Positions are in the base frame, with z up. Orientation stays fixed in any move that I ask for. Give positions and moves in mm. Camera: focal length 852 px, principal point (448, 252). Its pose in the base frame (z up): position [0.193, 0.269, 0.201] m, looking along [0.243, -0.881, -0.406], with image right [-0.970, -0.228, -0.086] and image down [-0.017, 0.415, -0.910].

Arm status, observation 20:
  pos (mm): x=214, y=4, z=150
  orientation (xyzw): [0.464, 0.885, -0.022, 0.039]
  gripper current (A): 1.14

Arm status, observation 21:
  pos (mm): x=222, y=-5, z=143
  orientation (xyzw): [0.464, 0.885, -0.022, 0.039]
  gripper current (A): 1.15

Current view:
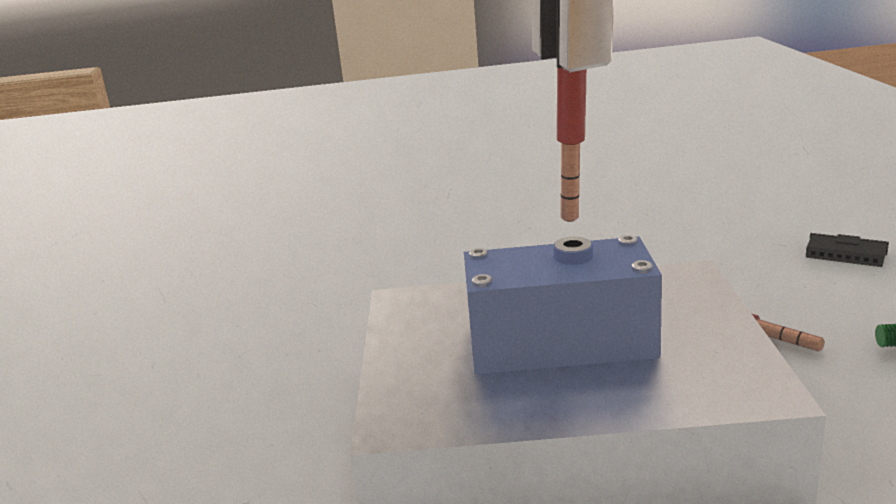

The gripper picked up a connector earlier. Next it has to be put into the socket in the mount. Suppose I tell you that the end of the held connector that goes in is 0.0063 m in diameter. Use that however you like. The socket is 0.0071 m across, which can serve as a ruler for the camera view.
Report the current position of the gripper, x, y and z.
x=222, y=-5, z=143
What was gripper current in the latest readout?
1.15 A
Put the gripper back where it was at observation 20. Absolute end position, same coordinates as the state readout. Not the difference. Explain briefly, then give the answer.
Now at x=222, y=-5, z=143
Move by x=-8, y=9, z=7
x: 222 - 8 = 214
y: -5 + 9 = 4
z: 143 + 7 = 150
Answer: x=214, y=4, z=150
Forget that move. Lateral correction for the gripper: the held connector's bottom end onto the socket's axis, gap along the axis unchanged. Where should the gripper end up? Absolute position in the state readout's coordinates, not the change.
x=222, y=-9, z=143
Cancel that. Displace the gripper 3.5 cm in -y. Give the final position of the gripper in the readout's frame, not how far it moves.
x=222, y=-40, z=143
